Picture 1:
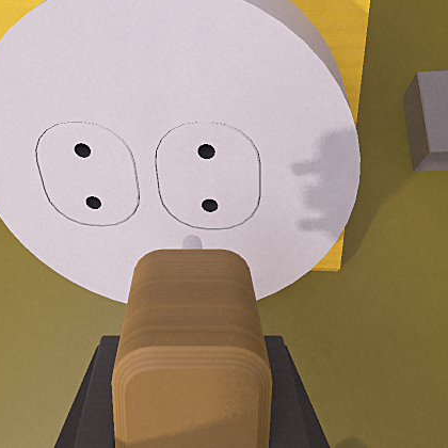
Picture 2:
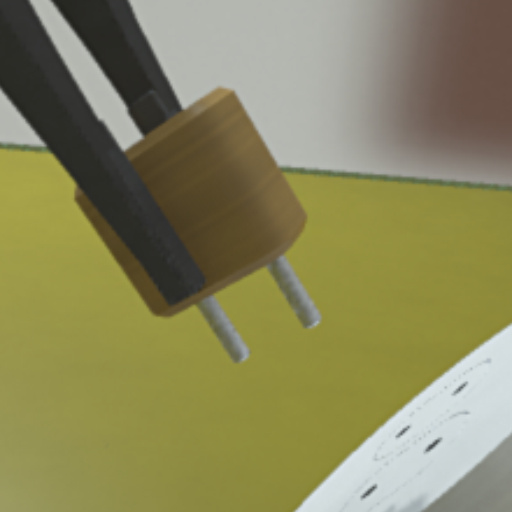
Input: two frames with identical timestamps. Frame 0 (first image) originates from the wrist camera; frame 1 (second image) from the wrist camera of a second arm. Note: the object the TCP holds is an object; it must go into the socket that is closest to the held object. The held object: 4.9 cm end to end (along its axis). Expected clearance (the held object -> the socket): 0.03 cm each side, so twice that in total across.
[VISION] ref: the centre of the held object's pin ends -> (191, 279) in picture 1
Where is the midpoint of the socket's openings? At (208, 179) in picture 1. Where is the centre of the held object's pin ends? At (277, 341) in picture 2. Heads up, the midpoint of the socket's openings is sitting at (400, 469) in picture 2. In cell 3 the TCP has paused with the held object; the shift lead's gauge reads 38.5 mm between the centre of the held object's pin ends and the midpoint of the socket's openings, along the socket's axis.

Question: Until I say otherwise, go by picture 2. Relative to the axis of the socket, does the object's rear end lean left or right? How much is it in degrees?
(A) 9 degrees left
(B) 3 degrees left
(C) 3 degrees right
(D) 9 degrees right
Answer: D

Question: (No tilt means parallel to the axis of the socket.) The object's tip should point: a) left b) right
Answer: b

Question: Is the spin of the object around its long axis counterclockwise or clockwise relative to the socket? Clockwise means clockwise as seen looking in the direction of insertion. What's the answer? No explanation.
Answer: clockwise

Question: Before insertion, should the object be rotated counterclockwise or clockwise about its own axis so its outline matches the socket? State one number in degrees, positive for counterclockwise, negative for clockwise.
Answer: 3

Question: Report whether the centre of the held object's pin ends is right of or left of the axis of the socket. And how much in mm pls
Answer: 2 mm left

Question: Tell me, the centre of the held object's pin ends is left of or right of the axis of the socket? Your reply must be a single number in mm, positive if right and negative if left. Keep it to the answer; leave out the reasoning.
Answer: -2

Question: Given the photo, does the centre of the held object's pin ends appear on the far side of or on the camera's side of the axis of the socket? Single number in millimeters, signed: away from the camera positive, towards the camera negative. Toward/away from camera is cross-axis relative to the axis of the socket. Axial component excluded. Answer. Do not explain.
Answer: 1

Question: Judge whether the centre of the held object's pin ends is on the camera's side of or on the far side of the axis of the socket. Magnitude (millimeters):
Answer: 1 mm to the far side

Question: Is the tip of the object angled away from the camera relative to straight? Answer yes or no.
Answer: yes

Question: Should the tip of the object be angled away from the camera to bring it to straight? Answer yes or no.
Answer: no
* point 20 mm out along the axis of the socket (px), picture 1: (200, 223)
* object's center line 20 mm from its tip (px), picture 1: (191, 334)
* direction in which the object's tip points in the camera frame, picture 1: [0.00, -0.31, 0.95]
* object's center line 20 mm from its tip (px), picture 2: (226, 261)
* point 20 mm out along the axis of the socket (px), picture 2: (339, 401)
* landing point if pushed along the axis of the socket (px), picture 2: (394, 473)
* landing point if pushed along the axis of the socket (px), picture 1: (208, 184)

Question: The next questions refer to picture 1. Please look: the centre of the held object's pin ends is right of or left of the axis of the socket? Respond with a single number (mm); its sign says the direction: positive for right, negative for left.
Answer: 0

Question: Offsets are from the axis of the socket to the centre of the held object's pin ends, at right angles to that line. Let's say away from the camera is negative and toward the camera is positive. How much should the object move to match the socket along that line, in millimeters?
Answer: +2 mm

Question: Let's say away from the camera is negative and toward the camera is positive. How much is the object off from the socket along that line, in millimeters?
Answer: -2 mm
